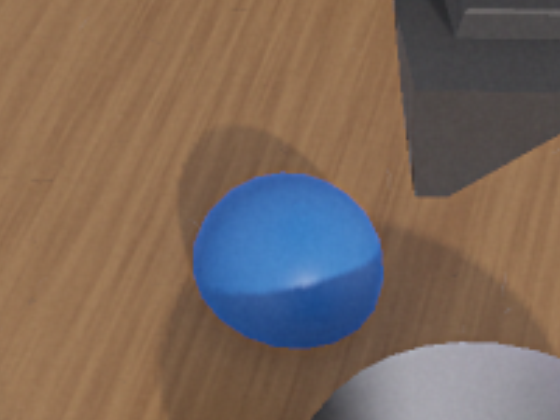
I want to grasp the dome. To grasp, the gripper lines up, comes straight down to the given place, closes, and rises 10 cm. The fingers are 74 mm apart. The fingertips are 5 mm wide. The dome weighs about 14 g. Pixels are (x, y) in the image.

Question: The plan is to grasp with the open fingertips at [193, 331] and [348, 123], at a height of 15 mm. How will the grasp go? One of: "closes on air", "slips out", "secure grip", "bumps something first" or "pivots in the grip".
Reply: slips out
